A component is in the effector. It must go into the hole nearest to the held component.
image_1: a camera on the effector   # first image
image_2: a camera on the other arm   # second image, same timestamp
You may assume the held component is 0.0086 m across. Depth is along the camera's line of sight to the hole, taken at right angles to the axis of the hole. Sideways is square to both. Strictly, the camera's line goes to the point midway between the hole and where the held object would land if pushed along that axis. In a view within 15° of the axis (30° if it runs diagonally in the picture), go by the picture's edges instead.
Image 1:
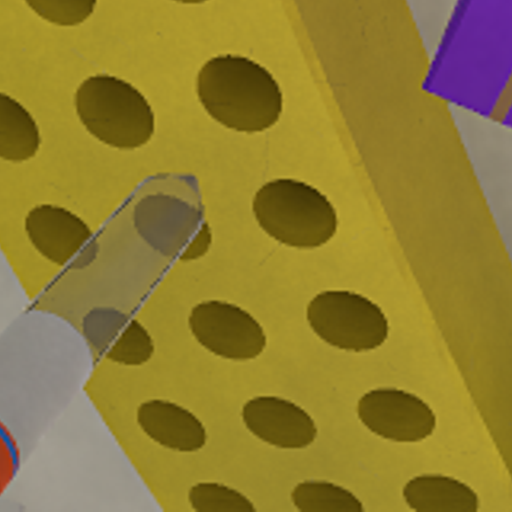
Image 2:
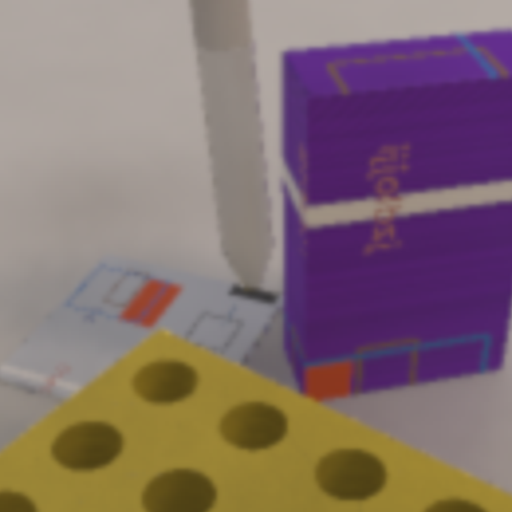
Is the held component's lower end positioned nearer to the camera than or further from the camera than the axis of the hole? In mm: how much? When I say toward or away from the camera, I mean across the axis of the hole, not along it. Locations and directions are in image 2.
further, 5.4 mm
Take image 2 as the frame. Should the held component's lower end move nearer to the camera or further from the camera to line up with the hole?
nearer
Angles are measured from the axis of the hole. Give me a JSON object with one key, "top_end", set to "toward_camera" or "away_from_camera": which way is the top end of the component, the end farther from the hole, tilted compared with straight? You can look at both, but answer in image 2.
{"top_end": "away_from_camera"}
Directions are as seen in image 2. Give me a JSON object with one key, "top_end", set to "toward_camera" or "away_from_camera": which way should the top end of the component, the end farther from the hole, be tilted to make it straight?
{"top_end": "toward_camera"}
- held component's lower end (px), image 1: [190, 182]
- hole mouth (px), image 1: [238, 94]
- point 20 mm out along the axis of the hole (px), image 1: [186, 176]
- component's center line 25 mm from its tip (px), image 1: [111, 276]
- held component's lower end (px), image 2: [252, 289]
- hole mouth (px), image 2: [253, 425]
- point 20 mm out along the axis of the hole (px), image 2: [251, 339]
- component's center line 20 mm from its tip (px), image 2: [239, 176]
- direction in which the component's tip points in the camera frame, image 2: [0.07, 0.87, 0.49]
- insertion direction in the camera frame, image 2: [-0.02, 0.76, 0.65]
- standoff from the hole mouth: 26.4 mm
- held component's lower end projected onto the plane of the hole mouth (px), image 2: [256, 405]
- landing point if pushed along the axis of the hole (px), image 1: [260, 71]
